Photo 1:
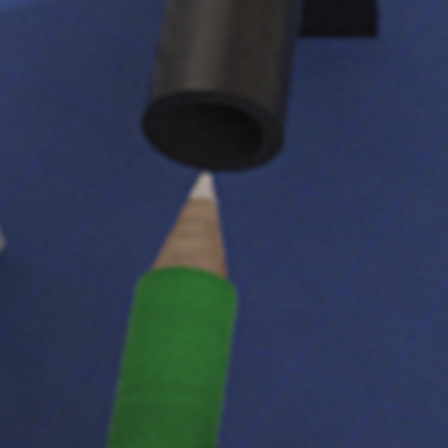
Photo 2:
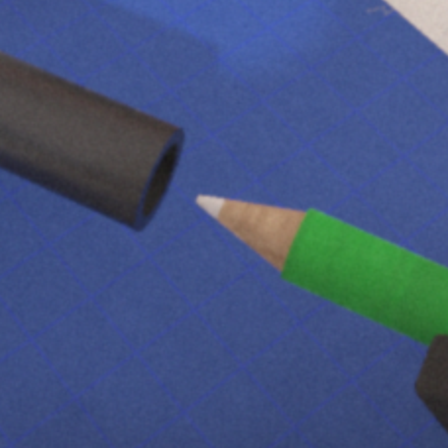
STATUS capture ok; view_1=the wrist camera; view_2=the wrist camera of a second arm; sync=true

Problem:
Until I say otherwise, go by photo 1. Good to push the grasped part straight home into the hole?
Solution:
Yes. It's lined up and straight, so guide it straight in.
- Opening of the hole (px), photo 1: x=213, y=132
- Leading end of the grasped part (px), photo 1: x=206, y=177
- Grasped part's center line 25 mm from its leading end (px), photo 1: x=167, y=413
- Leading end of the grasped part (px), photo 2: x=197, y=198
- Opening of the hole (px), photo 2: x=160, y=179
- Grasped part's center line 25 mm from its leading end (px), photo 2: x=395, y=287
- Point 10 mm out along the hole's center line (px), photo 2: x=235, y=213
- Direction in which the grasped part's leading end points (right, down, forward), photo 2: [-0.88, -0.36, 0.30]
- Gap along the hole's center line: 5.1 mm
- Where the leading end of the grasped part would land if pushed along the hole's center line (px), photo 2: x=159, y=182
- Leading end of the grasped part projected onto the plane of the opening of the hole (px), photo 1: x=212, y=134
